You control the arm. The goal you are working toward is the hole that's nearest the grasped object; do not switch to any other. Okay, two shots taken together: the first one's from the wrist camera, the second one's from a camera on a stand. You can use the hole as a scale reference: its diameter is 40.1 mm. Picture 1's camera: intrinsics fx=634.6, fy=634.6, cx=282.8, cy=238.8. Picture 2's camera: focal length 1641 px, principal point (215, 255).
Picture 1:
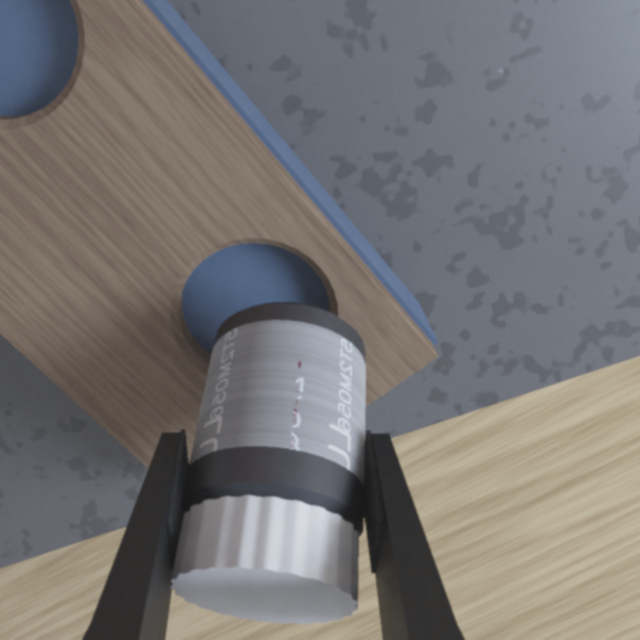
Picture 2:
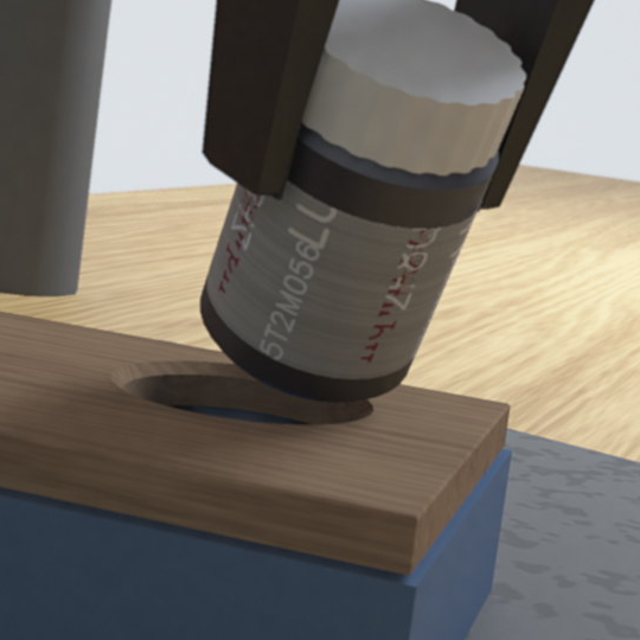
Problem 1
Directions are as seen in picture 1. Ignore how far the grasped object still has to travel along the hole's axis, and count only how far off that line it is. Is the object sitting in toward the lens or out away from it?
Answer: out

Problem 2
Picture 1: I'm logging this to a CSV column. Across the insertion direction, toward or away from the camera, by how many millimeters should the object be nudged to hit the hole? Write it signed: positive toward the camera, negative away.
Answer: 2

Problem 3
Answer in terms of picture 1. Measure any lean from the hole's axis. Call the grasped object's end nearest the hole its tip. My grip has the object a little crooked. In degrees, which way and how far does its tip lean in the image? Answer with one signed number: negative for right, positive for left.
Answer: -5.1°

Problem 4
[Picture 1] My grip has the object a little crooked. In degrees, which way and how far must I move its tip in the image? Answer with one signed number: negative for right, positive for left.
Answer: 5.1°

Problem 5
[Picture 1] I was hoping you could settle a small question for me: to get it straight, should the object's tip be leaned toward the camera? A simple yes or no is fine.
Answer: No

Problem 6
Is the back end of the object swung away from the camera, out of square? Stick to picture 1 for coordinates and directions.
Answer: Yes

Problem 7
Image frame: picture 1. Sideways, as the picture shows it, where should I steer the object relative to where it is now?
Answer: Further left
